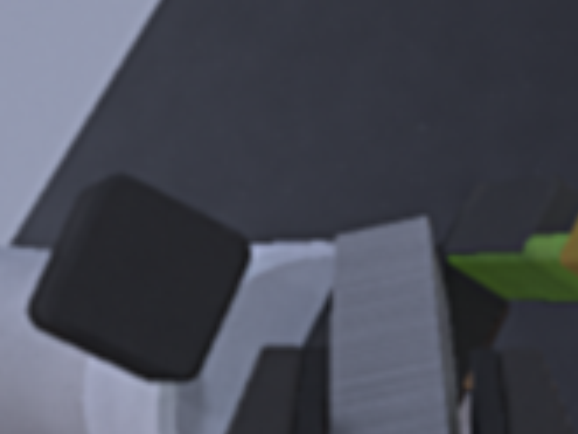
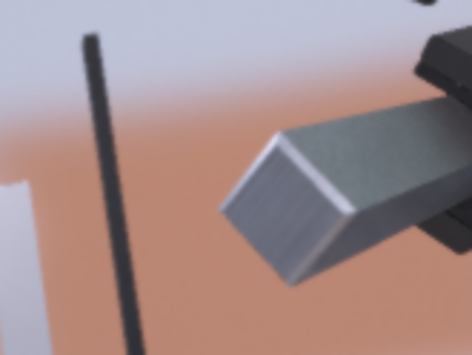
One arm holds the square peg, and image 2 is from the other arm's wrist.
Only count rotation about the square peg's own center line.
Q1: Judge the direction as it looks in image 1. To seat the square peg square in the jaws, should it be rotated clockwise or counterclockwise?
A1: clockwise

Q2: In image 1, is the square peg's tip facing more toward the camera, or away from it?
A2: away

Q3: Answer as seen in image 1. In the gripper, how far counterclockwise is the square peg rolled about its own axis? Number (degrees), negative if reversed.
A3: 13

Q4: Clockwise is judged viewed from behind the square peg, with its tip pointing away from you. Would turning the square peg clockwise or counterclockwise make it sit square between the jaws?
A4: clockwise
